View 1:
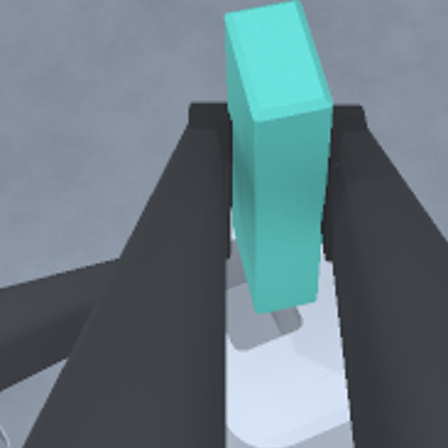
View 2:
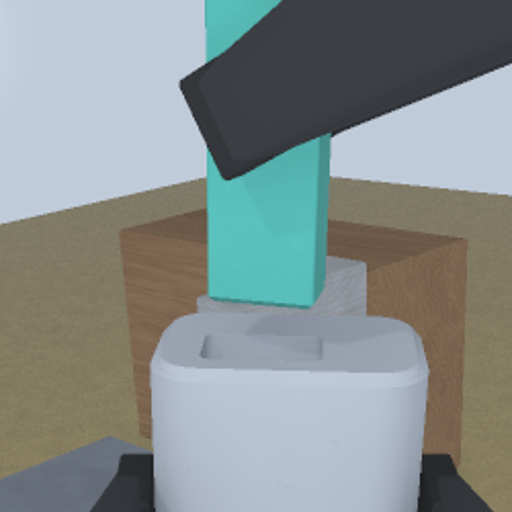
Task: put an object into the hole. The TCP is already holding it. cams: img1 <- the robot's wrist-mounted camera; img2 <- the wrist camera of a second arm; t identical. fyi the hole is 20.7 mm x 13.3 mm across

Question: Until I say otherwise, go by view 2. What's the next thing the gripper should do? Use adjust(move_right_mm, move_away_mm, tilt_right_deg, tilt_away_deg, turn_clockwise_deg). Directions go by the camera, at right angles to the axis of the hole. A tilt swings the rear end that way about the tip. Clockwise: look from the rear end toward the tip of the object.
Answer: adjust(-0.7, -4.5, 0, 3, -11)
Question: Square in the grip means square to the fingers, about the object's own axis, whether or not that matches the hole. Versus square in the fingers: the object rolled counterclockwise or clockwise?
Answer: Counterclockwise
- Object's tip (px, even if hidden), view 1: (274, 263)
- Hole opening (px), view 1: (247, 290)
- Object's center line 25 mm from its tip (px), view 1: (275, 190)
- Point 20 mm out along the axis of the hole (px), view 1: (251, 234)
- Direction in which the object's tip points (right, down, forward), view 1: [0.00, 0.53, 0.85]
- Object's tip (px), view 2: (267, 297)
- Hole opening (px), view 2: (262, 347)
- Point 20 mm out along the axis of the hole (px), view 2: (264, 230)
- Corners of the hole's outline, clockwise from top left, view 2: (206, 333), (323, 336), (322, 362), (198, 358)
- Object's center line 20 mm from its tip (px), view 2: (268, 179)
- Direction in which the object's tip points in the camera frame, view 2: [0.00, 0.87, 0.49]
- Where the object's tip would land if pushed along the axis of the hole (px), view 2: (266, 338)
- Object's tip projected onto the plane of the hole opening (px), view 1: (271, 283)
